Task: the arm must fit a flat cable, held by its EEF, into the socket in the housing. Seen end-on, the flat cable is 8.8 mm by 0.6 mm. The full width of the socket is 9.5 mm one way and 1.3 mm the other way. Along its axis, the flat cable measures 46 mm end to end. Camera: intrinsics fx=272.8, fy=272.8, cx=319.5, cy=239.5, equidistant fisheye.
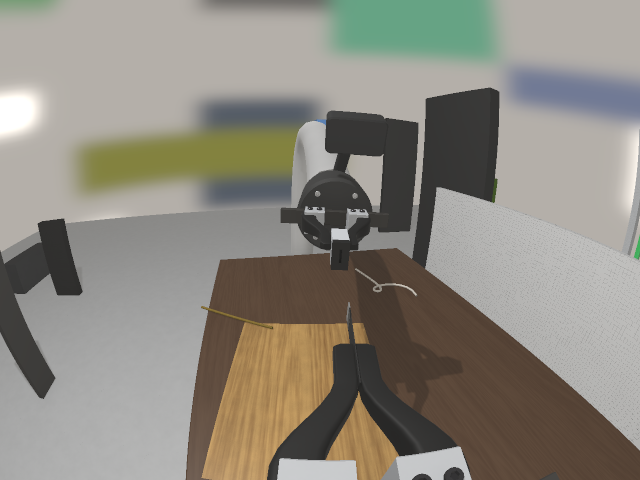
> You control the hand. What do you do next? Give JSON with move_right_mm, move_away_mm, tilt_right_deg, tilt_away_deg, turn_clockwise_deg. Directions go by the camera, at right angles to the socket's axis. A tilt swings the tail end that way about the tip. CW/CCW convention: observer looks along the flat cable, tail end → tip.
{"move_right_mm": 0.0, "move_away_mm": 0.0, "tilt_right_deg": 0, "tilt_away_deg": 0, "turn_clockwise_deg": 0}
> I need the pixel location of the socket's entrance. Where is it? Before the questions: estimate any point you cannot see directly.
[340, 256]
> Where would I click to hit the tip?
[347, 309]
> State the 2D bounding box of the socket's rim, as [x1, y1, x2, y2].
[338, 249, 342, 263]
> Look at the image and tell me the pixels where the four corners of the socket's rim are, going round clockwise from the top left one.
[340, 249], [342, 250], [340, 263], [338, 263]
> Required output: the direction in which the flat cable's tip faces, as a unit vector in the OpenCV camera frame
[0.01, -0.37, 0.93]
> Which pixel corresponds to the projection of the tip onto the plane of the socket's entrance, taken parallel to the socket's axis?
[340, 256]
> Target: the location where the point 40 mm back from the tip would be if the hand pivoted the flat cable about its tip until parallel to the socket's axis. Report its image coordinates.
[356, 377]
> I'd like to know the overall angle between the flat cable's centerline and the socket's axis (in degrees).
0°
